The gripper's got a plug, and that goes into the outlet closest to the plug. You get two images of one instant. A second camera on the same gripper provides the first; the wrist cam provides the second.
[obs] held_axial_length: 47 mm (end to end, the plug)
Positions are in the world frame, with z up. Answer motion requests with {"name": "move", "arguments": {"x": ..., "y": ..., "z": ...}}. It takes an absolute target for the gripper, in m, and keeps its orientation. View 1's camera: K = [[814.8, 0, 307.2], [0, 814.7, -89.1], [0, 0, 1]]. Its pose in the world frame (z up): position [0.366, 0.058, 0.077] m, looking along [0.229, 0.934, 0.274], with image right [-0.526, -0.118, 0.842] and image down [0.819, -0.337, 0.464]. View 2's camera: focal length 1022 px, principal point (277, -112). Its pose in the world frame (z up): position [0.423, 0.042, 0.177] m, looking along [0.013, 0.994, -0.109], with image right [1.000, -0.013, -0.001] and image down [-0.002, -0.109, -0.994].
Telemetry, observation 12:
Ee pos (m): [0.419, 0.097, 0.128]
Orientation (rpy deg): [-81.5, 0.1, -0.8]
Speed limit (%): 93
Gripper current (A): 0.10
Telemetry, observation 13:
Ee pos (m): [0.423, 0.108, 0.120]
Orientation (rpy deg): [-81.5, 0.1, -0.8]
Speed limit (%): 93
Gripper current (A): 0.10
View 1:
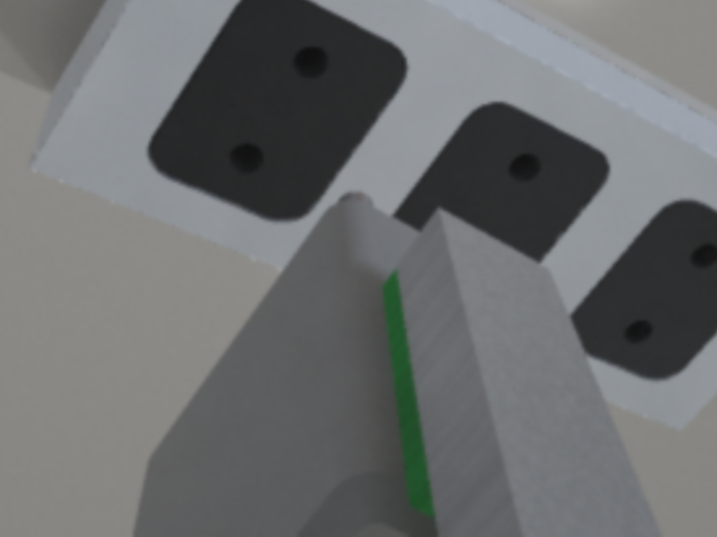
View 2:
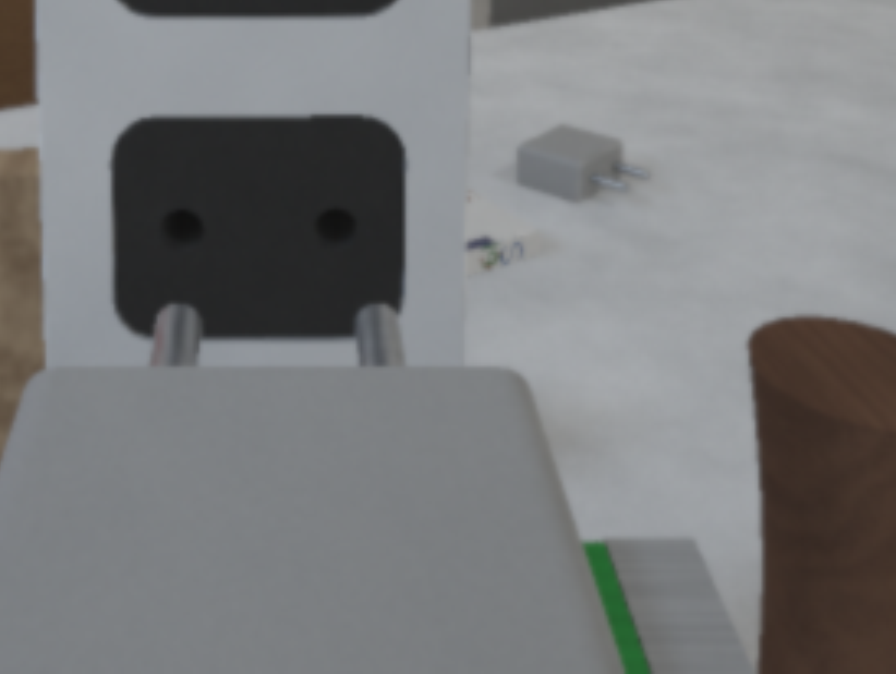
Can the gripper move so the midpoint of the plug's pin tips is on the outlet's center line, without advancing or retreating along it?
{"name": "move", "arguments": {"x": 0.421, "y": 0.108, "z": 0.117}}
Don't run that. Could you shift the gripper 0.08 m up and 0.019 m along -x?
{"name": "move", "arguments": {"x": 0.404, "y": 0.108, "z": 0.200}}
